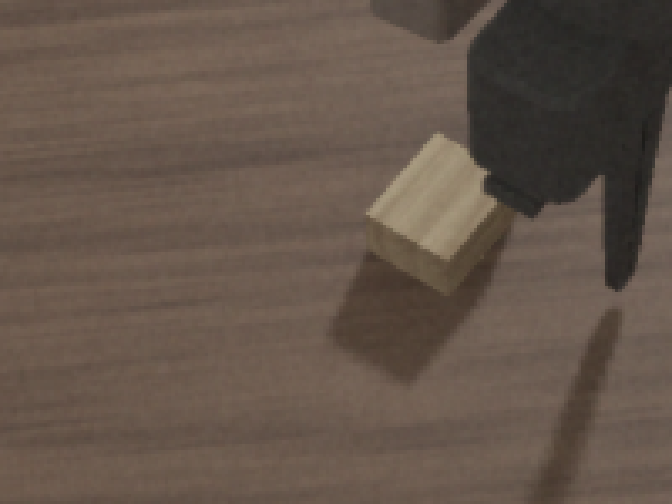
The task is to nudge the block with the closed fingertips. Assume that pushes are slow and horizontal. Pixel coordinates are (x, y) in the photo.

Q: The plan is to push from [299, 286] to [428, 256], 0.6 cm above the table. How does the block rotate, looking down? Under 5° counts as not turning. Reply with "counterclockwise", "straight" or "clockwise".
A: counterclockwise

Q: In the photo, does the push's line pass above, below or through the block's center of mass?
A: Below it

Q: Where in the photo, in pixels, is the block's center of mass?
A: [442, 214]

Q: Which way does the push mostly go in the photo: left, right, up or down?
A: right
